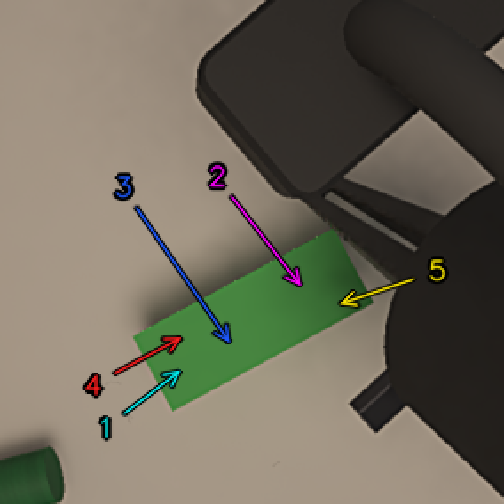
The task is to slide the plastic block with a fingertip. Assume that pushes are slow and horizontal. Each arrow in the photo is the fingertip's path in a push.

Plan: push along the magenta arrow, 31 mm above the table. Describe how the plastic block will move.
It slides, and turns clockwise by about 25° (seen from above).
